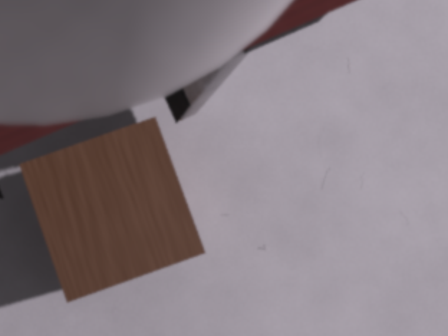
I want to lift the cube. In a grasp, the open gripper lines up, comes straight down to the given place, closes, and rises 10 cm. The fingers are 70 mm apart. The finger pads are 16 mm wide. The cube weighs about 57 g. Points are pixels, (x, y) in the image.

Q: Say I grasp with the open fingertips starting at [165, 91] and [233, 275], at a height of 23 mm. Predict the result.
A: The fingers miss it, and close on air.
